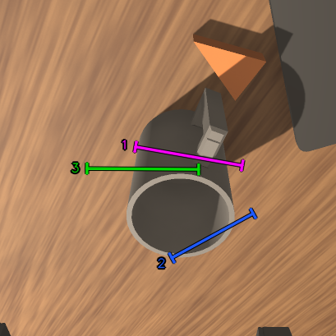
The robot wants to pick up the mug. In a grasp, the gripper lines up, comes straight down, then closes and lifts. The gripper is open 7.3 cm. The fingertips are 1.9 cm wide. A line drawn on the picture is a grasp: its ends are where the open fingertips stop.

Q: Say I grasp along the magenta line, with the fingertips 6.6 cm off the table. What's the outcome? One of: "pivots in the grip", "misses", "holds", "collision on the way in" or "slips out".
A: holds
